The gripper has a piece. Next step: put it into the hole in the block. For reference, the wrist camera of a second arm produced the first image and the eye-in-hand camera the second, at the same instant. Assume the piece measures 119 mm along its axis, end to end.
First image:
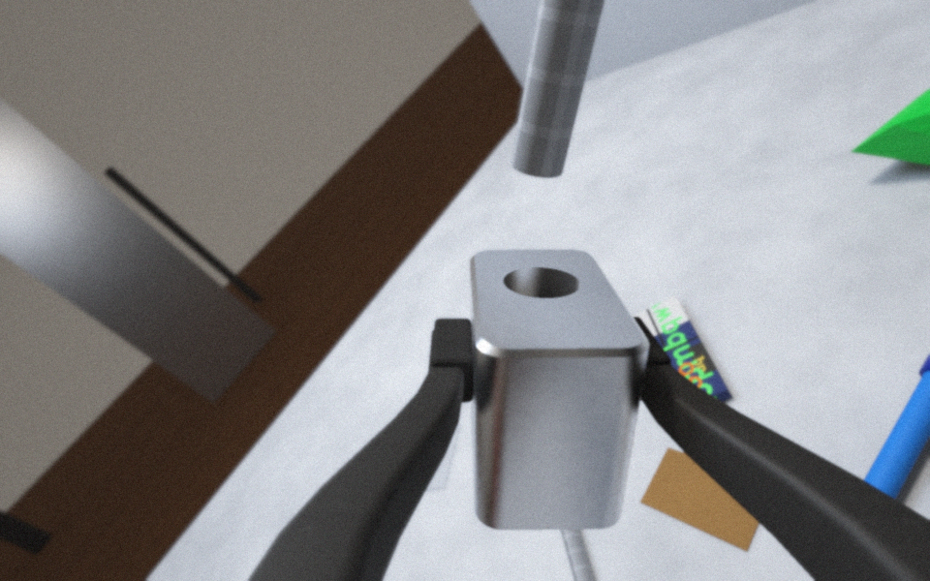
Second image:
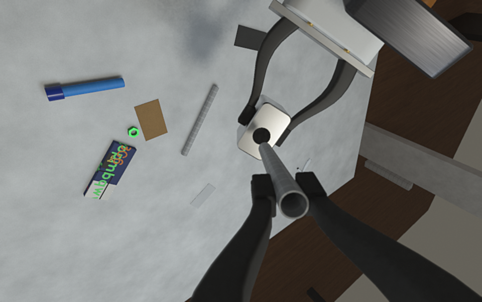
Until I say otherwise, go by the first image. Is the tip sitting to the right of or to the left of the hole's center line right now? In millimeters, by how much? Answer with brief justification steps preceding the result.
Tip at x=536, y=167, hole at x=541, y=281
Gap along the axis ≈ 22.3 mm
Pushed straight in, it lands at x=530, y=277
Its miss has a component of 11.2 px left
Scale that way ≈ 5.01 px/mm
Offset = 11.2 / 5.01 = 2.2 mm
So: Left, 2.2 mm

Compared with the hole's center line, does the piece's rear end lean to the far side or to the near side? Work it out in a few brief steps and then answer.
If it were straight, the piece would be seen about 78° from end-on
It's seen about 71° from end-on
Its rear end leans 78 - 71 = 7° to the near side, so its tip points to the far side
So: Near side

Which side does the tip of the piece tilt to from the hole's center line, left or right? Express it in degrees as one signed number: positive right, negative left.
-9

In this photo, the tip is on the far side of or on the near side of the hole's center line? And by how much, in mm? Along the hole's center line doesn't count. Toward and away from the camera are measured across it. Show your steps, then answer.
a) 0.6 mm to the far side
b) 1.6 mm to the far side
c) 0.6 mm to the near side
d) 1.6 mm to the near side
The first image: tip at x=536, y=167, hole at x=541, y=281
The second image: tip at x=264, y=148, hole at x=261, y=136
Let g be the gap along the axis, d the offset away from the first image's camera, and s the offset to the right in the first image
s ≈ -2.2 mm
In the first image it looks 21.1 mm out along the axis: 0.92 g + 0.4 d = 21.1
In the second image it looks -0.2 mm across the axis (right is positive): -0.85 d - 0.53 s = -0.2
Solving: g = 22.2 mm, d = 1.6 mm
So: b
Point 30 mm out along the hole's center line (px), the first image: x=551, y=125
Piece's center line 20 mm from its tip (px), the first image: x=561, y=51
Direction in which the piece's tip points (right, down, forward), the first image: [-0.13, 0.83, 0.55]
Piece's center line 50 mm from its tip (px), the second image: x=271, y=162
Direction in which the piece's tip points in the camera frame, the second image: [0.01, -0.16, 0.99]
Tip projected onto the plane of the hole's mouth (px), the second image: x=262, y=139
